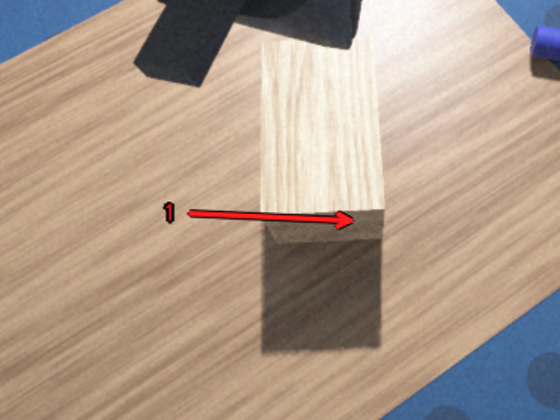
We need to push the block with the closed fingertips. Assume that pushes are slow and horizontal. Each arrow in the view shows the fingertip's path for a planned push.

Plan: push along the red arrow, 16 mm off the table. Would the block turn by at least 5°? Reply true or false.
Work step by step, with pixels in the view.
The push goes from [190, 213] to [350, 220].
In the view, it goes mostly right.
The center of mass is at [324, 142]. Projected to the push's height, it's at [325, 149].
The push's line passes below the center of mass.
Pushing right, below the center of mass, turns it counterclockwise.
Answer: true
